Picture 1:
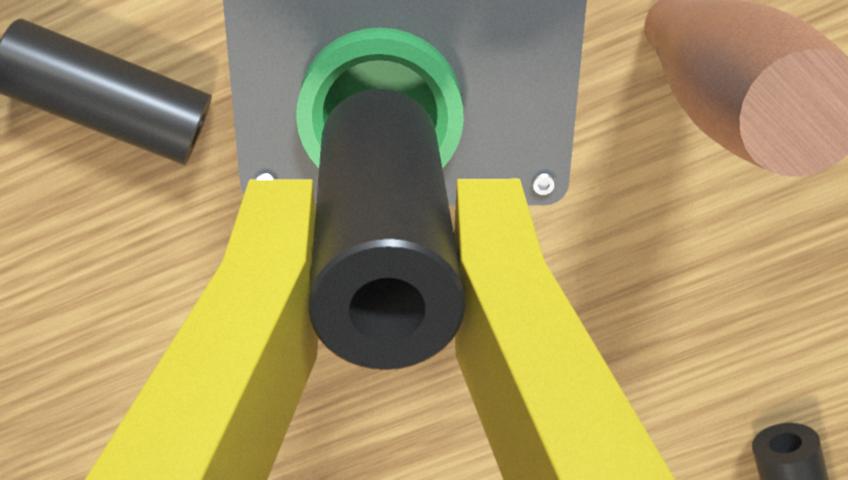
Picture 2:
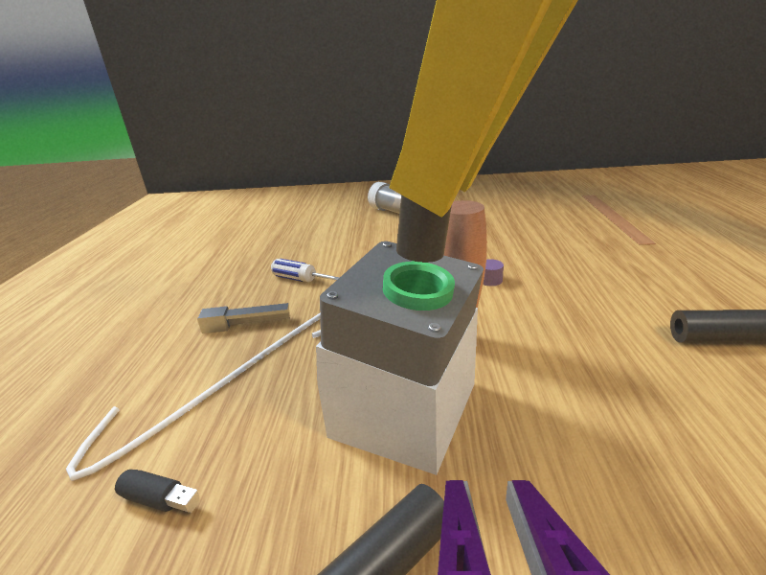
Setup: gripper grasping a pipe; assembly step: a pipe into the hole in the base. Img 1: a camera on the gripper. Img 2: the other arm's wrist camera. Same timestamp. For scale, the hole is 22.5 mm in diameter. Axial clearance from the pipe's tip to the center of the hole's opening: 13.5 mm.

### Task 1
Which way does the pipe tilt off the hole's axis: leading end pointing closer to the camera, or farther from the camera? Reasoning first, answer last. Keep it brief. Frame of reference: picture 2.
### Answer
If it were straight, the pipe would be seen about 63° from end-on
It's seen about 65° from end-on
Its tail end leans 65 - 63 = 2° farther from the camera, so its leading end points closer to the camera
So: Closer
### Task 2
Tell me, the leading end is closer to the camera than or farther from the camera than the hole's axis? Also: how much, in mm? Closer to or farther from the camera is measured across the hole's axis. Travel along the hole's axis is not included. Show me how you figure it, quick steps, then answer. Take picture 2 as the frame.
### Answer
Picture 2: leading end at (420, 251), hole at (419, 278)
Picture 1: leading end at (379, 143), hole at (380, 119)
Let g be the gap along the axis, d the offset away from picture 2's camera, and s the offset to the right in picture 2
s ≈ -0.9 mm
In picture 2 it looks 11.8 mm out along the axis: 0.86 g + 0.51 d = 11.8
In picture 1 it looks 0.1 mm across the axis (right is positive): 0.93 d + 0.36 s = 0.1
Solving: g = 13.5 mm, d = 0.5 mm
So: Farther, 0.5 mm
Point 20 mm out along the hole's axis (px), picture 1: (377, 164)
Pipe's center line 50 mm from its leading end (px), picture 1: (386, 294)
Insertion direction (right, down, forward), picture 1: [-0.02, -0.50, 0.86]
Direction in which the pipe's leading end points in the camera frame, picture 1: [-0.06, -0.50, 0.86]
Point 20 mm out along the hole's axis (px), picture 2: (423, 238)
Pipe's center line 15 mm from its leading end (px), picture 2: (424, 219)
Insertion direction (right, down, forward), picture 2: [-0.05, 0.84, 0.53]
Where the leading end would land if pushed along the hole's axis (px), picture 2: (417, 277)
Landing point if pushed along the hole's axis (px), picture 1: (380, 114)
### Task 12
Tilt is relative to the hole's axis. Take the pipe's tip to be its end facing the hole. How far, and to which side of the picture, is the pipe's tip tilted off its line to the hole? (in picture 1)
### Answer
2° to the left
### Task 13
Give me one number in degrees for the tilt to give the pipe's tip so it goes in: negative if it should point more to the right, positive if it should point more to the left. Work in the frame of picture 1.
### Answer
-2°
